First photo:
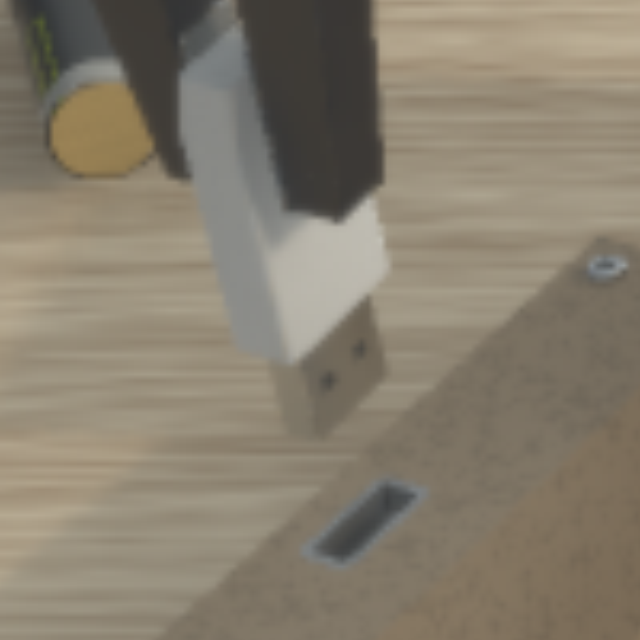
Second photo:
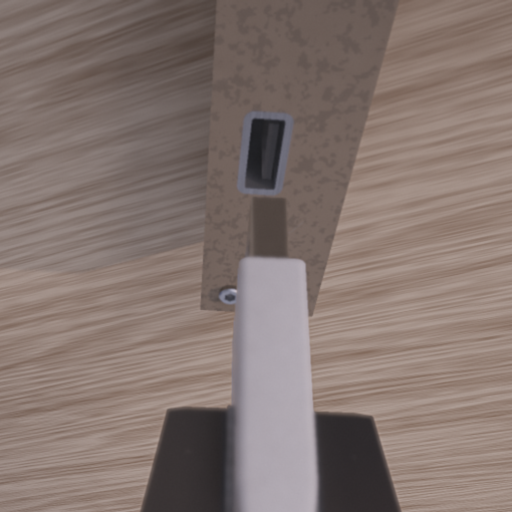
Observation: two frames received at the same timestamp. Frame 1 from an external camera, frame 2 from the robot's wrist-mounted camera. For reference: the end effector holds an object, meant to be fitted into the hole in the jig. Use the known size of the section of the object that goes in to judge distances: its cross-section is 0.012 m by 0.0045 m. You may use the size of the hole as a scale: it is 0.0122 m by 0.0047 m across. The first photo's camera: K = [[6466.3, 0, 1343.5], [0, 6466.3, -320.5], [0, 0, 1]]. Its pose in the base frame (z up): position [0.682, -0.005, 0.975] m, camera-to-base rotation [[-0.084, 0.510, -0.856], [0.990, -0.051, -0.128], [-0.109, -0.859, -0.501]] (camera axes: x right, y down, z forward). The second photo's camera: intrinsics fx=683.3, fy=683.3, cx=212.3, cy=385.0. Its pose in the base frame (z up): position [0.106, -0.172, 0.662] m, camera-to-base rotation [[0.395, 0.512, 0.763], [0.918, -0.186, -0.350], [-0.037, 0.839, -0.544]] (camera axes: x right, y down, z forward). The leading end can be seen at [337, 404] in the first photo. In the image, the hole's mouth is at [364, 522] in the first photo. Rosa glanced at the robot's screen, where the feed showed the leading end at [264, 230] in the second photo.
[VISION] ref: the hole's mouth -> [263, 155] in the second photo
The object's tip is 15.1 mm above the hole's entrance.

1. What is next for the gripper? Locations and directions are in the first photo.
It's lined up and straight, so push it straight in.

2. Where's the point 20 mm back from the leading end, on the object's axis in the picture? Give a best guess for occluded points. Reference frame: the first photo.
[298, 247]

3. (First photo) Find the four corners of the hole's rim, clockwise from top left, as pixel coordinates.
[309, 551], [383, 483], [419, 494], [345, 562]

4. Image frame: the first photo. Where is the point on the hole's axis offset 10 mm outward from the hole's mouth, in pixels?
[346, 444]

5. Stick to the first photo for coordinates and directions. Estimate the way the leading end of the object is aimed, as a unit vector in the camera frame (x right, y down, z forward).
[0.12, 0.84, 0.53]

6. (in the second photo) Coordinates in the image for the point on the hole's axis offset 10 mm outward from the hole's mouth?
[264, 203]

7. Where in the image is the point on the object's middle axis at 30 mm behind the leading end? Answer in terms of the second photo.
[267, 432]

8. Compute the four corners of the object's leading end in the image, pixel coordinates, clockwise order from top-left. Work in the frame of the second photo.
[251, 195], [287, 196], [277, 261], [244, 260]

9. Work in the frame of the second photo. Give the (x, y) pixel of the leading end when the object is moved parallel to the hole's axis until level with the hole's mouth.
[264, 155]

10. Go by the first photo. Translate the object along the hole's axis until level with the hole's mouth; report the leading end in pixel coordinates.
[365, 522]
